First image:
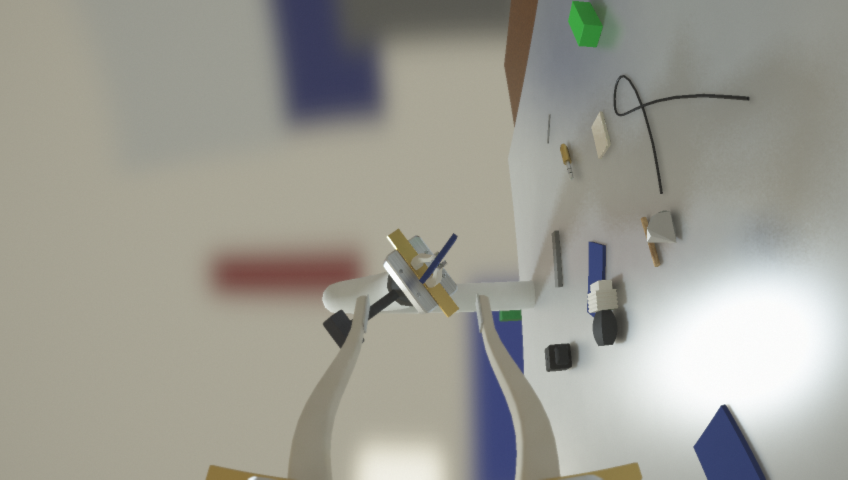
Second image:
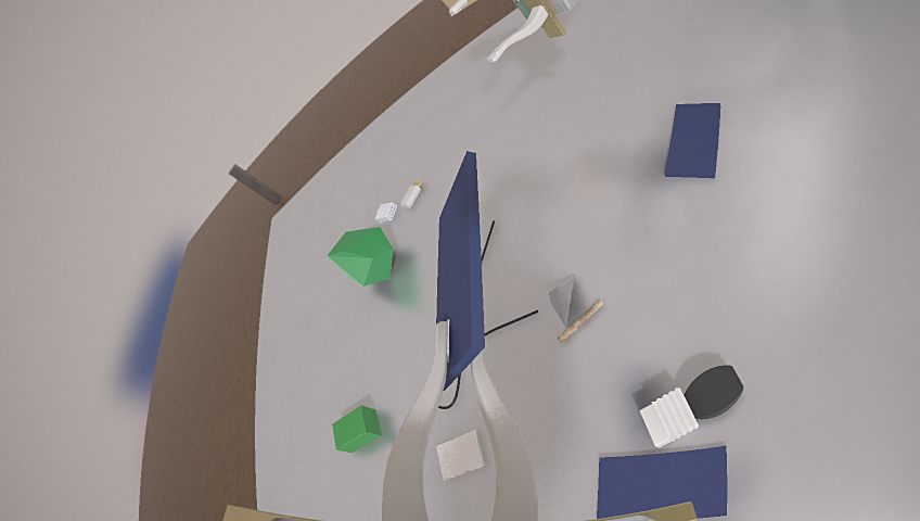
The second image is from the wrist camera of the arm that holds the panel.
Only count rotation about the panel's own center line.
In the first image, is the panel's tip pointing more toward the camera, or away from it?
Toward
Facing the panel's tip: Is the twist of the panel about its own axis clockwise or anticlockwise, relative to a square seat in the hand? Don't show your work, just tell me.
Anticlockwise
